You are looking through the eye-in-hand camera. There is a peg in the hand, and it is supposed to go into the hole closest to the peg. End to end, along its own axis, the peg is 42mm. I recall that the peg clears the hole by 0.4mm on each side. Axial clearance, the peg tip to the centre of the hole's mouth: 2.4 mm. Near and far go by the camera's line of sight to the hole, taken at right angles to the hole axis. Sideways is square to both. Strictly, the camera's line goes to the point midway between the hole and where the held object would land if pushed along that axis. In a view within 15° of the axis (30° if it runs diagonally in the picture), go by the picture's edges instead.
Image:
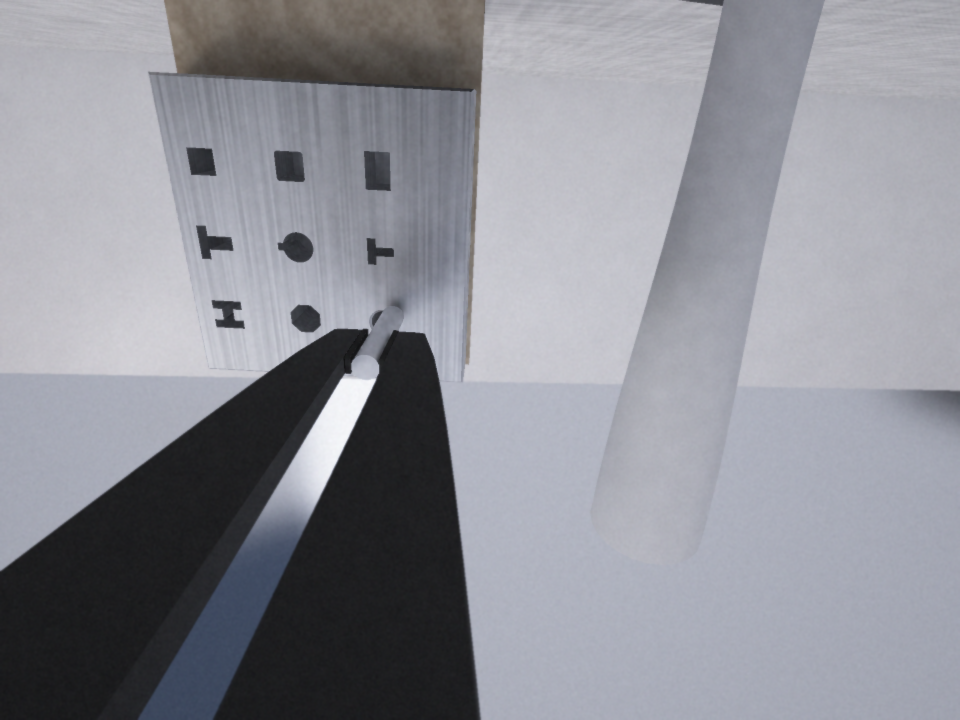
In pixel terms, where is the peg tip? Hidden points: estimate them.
[392, 316]
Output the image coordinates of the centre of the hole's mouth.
[383, 323]
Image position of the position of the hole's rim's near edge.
[388, 313]
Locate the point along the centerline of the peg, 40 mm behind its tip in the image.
[366, 365]
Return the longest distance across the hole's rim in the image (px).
24 px
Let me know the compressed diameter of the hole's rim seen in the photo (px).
21 px
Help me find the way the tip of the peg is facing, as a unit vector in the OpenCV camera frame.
[0.02, -0.40, 0.92]
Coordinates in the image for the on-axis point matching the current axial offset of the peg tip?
[381, 325]
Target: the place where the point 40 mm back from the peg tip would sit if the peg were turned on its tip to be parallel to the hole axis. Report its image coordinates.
[365, 370]
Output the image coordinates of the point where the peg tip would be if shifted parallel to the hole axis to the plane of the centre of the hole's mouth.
[394, 313]
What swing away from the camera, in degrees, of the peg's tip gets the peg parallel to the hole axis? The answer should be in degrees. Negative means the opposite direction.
-2
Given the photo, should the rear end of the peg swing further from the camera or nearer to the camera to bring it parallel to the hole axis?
further
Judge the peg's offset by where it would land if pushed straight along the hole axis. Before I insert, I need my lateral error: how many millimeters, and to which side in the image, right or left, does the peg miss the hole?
1.9 mm, right
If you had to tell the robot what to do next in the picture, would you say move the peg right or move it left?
I'd say move it left.
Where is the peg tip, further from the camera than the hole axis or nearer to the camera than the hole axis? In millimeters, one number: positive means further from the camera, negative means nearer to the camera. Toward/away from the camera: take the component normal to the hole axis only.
-4.9
